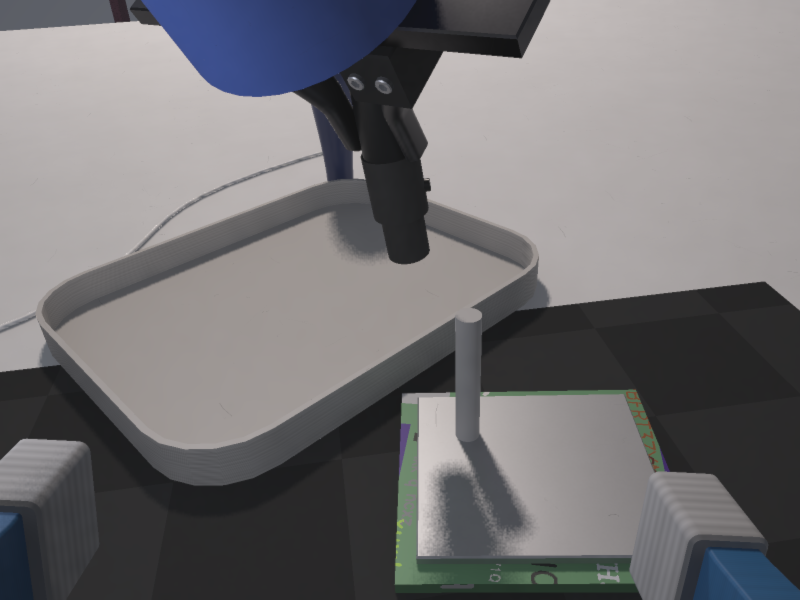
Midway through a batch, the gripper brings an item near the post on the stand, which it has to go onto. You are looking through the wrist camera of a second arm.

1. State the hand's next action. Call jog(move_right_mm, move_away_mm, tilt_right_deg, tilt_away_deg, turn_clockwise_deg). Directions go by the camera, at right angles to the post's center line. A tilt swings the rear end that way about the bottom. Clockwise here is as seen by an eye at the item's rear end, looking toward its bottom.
jog(19.1, -23.4, 7, 3, 0)
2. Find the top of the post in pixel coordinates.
(468, 315)
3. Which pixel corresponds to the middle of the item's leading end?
(409, 253)
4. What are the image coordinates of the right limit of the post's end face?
(482, 314)
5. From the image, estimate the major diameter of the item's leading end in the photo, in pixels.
42 px
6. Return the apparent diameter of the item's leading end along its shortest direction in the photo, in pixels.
21 px
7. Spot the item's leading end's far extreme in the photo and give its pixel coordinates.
(409, 243)
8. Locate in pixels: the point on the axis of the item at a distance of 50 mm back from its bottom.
(381, 111)
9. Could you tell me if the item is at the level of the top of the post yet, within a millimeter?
no
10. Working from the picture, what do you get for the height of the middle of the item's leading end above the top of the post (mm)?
10.0 mm
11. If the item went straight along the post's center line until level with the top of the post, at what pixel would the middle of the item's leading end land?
(410, 278)
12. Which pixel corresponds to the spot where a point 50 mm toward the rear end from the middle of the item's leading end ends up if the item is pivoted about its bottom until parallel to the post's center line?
(403, 106)
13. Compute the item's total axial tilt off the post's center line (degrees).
8°
